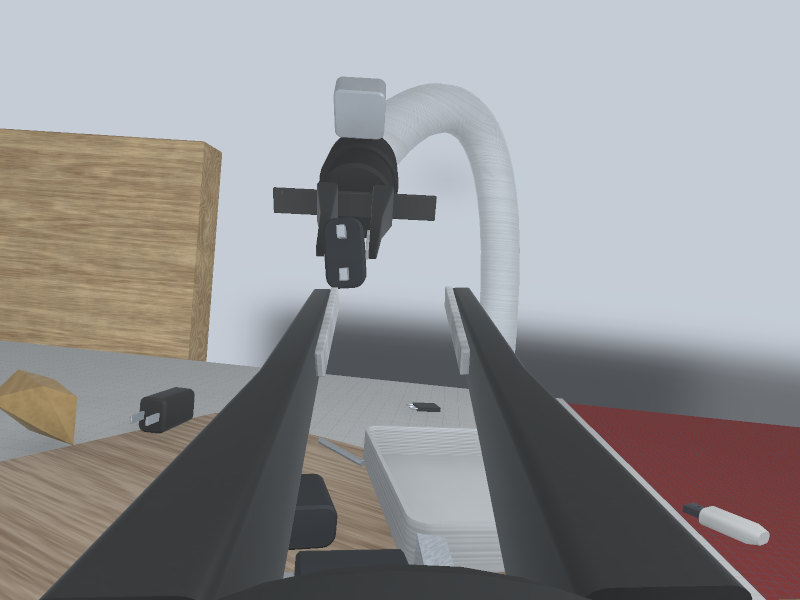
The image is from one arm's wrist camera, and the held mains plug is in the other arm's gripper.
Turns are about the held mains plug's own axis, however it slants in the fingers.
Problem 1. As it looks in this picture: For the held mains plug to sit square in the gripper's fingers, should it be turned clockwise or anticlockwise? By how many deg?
6° clockwise
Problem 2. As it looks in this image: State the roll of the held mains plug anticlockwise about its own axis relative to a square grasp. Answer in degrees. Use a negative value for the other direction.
6
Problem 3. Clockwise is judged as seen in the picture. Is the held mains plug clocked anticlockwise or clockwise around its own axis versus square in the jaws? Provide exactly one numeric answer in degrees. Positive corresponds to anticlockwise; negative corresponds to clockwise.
6
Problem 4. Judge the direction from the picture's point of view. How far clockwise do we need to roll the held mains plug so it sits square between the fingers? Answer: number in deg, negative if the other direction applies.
6
